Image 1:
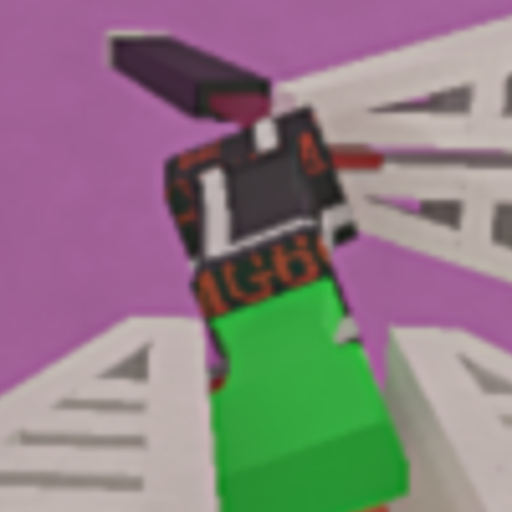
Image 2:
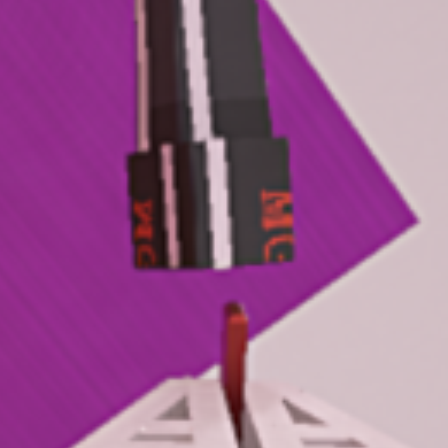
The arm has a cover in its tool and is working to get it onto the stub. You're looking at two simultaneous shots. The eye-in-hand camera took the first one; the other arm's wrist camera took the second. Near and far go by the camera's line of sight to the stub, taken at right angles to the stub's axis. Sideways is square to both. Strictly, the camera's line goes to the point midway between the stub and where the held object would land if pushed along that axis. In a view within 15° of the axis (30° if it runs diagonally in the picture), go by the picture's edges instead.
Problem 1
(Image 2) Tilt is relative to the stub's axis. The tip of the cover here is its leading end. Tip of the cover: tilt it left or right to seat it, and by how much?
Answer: Left by 7°
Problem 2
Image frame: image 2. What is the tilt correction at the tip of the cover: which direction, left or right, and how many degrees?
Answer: Left, 7°
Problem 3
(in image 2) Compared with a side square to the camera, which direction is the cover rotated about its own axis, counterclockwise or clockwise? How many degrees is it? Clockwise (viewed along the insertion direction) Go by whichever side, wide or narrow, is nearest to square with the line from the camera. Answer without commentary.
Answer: 27° counterclockwise
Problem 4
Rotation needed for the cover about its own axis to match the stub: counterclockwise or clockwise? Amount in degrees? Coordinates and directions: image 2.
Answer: 23° clockwise
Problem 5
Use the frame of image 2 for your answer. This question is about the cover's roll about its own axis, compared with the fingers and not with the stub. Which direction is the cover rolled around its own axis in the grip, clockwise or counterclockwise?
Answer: Counterclockwise
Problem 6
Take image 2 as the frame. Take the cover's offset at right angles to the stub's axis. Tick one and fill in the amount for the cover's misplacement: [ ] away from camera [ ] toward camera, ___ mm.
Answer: Away from camera, 10 mm
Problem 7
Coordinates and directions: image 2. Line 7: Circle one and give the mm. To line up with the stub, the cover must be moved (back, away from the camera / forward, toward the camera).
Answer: Forward, toward the camera, 10 mm
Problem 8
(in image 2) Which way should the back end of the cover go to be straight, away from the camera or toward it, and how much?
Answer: Toward the camera, 9 degrees.
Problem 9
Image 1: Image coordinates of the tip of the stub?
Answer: (352, 163)
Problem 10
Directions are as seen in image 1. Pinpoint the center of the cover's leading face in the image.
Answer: (255, 182)
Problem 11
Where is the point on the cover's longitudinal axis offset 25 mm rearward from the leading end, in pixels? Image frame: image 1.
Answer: (266, 251)
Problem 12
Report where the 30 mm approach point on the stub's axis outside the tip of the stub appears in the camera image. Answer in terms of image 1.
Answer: (443, 210)
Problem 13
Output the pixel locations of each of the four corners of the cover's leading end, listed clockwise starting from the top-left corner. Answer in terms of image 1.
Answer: (161, 159), (311, 101), (349, 205), (201, 260)
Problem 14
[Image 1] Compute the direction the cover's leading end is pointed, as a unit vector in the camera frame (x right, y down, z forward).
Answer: [0.02, -0.34, 0.94]
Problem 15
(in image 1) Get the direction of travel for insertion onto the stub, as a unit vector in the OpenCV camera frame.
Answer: [-0.15, -0.24, 0.96]
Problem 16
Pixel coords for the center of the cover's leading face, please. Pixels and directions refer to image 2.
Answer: (211, 266)
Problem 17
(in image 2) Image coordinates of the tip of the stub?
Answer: (235, 308)
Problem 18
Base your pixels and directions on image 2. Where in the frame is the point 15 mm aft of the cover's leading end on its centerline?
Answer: (202, 118)
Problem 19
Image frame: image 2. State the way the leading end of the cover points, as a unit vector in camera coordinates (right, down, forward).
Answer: [0.07, 0.99, 0.13]
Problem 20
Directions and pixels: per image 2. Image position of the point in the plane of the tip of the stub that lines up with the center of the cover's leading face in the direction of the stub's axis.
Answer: (210, 285)
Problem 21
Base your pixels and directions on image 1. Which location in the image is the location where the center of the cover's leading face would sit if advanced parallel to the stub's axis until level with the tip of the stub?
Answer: (251, 179)
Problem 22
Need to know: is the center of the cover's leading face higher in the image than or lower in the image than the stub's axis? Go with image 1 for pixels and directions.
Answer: Lower
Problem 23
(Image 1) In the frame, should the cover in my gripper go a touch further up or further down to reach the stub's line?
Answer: up
